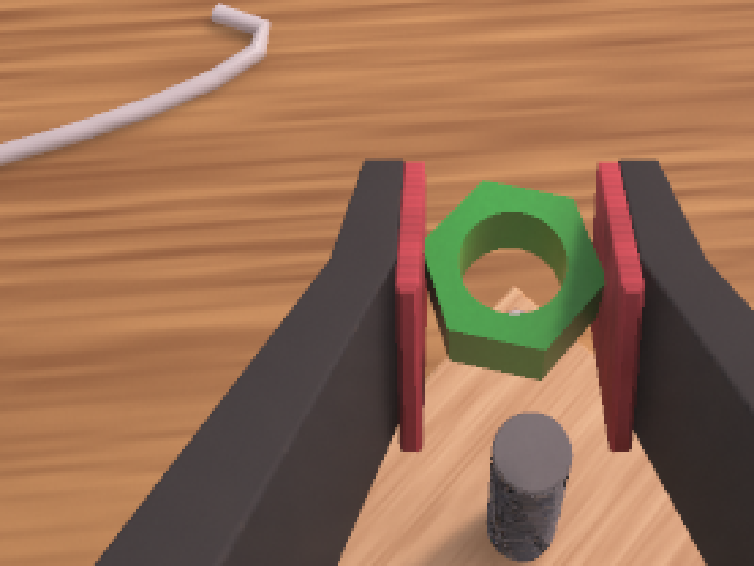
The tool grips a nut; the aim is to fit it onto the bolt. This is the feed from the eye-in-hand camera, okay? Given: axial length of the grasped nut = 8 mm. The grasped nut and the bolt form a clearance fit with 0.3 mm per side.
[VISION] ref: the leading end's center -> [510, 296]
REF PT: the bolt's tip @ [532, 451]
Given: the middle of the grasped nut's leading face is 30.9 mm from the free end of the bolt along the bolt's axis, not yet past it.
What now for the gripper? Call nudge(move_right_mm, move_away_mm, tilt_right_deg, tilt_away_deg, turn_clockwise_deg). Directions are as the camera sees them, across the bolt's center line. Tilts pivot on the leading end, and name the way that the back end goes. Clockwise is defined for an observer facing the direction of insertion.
nudge(4.3, -5.8, 0, 0, 0)
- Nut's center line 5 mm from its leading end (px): [511, 276]
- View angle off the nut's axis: 23°
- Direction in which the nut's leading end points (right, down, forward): [0.01, 0.61, 0.79]
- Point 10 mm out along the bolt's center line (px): [536, 424]
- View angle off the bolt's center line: 17°
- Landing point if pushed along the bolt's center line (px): [502, 397]
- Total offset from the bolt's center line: 7 mm
